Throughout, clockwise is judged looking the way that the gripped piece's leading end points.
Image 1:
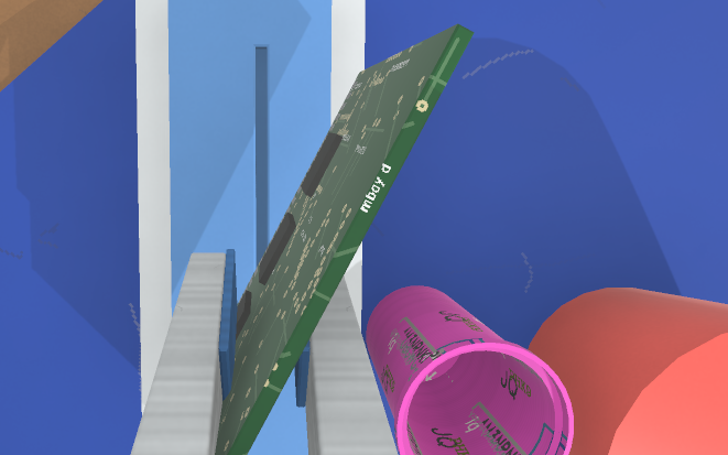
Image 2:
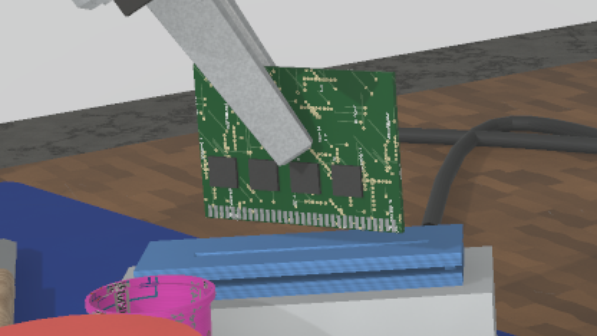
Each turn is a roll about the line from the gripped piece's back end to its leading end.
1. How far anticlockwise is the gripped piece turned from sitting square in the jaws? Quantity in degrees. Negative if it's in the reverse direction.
-27
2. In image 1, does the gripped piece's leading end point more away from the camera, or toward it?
Away
